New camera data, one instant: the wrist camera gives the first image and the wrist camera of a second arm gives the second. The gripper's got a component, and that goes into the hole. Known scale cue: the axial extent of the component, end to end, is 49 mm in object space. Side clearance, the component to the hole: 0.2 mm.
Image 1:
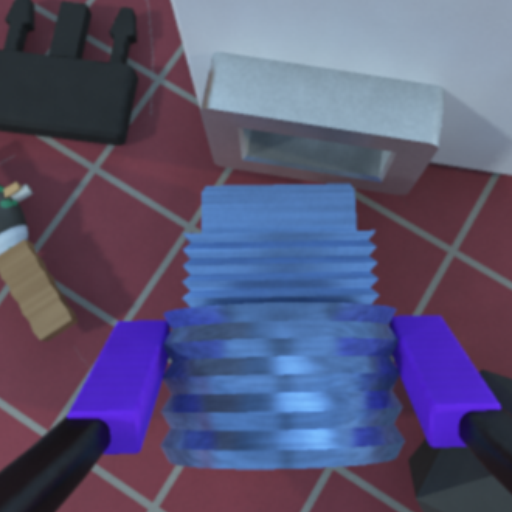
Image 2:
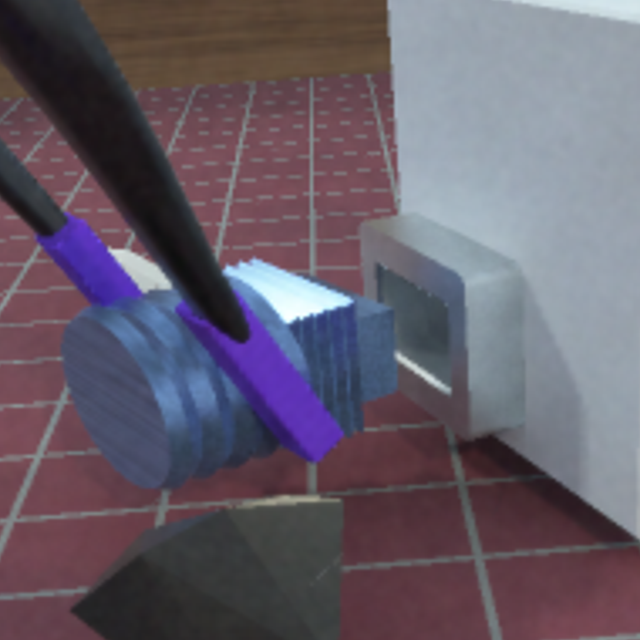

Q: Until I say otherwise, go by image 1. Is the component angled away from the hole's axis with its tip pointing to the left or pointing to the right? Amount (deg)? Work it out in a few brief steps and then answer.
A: Tip at (277, 196)
30 mm back along its center line: (280, 350)
If it were straight, that would be at (251, 348)
The difference has a component of 29.7 px to the right
At about 5.34 px/mm, that's 29.7 / 5.34 = 5.6 mm
Its back end leans asin(5.6 / 30) = 11° that way, so its tip points to the left
Final answer: left, 11°
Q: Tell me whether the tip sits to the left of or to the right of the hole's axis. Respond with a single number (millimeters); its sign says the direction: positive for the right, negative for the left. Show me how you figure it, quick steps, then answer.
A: Tip at (277, 196), hole at (314, 156)
Gap along the axis ≈ 9.5 mm
Pushed straight in, it lands at (285, 152)
Its miss has a component of 28.9 px to the left
Scale that way ≈ 4.96 px/mm
Offset = 28.9 / 4.96 = 5.8 mm
Final answer: -5.8
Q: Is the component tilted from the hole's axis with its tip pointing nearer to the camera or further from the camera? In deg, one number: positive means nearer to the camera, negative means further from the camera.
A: 0
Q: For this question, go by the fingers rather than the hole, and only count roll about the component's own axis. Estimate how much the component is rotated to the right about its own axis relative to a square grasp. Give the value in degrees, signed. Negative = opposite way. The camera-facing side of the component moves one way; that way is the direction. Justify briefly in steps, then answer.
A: Across its tip, its midline runs from (209, 197) to (345, 195)
Square in the fingers, that would run from (209, 197) to (345, 195)
So it's rolled about 0°
Final answer: 0
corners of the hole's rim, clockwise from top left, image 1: (241, 129), (392, 153), (378, 180), (245, 159)
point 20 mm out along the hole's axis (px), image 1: (298, 252)
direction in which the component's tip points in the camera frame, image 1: [-0.02, -0.97, 0.24]
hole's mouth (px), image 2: (412, 327)
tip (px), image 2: (353, 329)
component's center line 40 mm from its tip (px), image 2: (161, 387)
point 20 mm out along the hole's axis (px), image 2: (313, 349)
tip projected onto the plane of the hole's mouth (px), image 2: (399, 319)
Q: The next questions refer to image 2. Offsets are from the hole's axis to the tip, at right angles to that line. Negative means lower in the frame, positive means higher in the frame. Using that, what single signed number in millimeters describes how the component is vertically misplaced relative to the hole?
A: +2.0 mm
